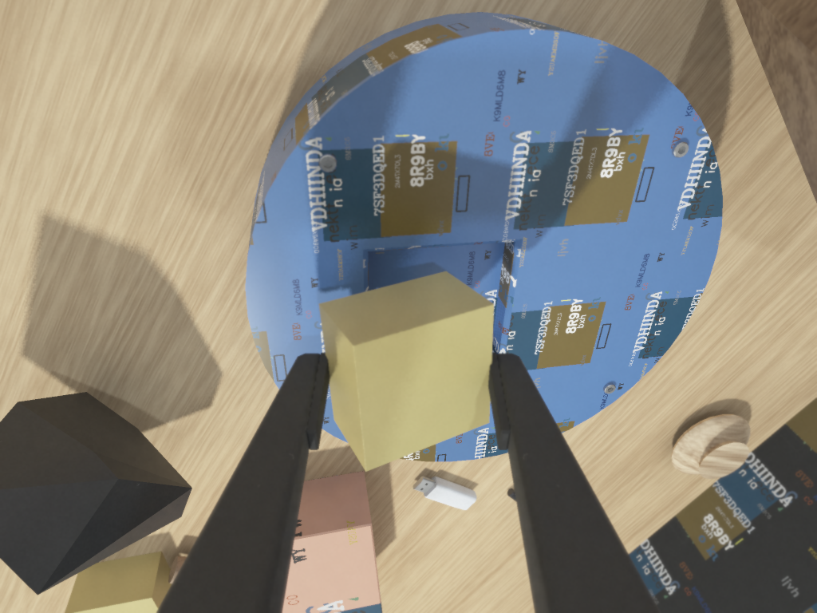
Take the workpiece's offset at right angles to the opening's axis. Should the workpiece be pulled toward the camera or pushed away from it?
pushed

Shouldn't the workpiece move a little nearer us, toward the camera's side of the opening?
No

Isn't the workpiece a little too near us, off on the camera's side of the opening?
Yes

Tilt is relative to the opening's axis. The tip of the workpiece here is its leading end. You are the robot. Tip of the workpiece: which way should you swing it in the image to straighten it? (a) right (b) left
a

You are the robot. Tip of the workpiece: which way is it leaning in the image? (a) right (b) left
b

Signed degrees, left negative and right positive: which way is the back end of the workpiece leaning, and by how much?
+18°

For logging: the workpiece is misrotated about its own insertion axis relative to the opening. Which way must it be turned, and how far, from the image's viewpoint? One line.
clockwise 2 degrees

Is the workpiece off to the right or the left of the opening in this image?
The left

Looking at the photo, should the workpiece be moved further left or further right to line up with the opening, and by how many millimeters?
Further right, 16.1 mm
